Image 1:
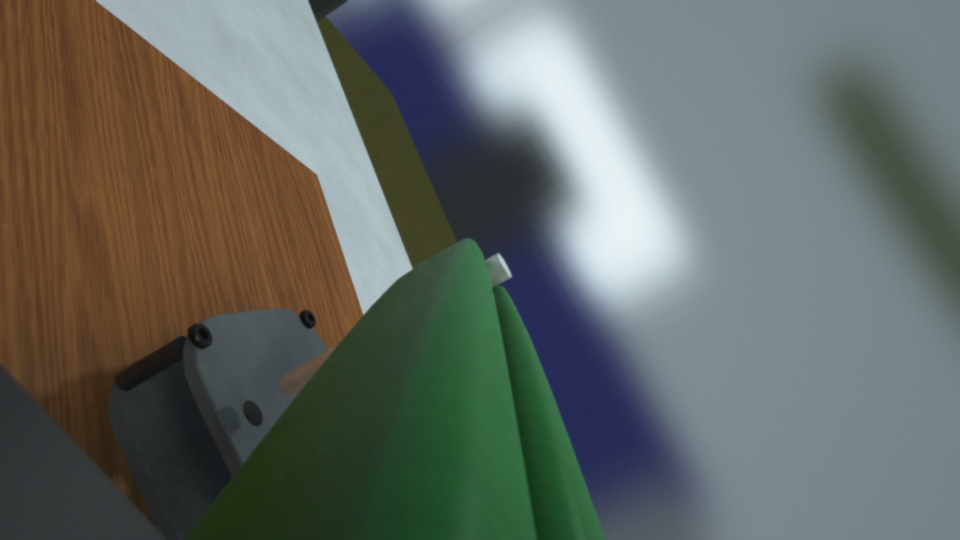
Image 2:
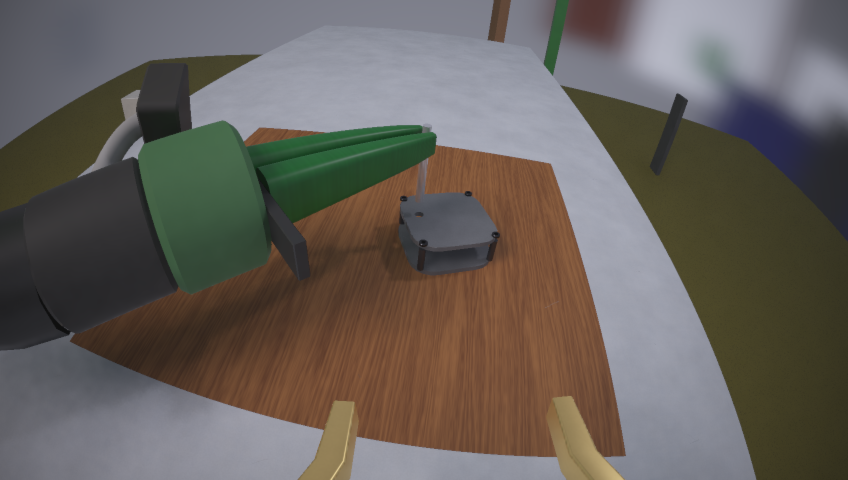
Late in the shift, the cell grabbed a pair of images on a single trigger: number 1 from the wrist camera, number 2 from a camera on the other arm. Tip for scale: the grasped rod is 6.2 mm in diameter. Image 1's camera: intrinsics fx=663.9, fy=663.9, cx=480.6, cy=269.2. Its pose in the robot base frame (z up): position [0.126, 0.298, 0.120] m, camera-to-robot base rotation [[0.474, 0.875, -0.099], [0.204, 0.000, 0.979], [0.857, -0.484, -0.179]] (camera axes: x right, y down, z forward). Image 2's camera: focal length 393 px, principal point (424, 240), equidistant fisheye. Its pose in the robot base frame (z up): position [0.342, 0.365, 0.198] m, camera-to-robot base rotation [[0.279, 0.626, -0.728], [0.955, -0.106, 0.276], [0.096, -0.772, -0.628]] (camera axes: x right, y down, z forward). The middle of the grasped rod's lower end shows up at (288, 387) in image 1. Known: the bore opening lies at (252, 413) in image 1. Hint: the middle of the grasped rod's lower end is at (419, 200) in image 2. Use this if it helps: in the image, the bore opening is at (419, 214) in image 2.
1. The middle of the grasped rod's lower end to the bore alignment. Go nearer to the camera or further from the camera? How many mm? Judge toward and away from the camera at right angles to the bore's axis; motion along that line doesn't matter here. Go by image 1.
Further, 0.5 mm
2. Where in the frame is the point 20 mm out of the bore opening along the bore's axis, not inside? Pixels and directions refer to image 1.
(319, 375)
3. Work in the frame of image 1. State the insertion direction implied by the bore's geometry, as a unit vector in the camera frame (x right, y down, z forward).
[-0.86, 0.48, 0.18]
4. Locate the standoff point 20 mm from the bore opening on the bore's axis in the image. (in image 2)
(421, 192)
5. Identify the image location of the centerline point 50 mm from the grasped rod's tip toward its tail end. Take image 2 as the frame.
(426, 139)
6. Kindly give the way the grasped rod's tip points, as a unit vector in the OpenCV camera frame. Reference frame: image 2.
[-0.10, 0.77, 0.63]
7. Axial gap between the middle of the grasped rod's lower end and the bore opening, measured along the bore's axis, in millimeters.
11.7 mm
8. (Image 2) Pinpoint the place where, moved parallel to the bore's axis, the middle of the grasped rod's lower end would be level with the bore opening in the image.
(417, 213)
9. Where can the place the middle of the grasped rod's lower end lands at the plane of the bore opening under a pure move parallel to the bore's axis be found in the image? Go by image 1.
(249, 409)
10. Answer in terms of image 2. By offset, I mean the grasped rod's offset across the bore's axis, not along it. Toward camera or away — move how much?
1.0 mm toward the camera.
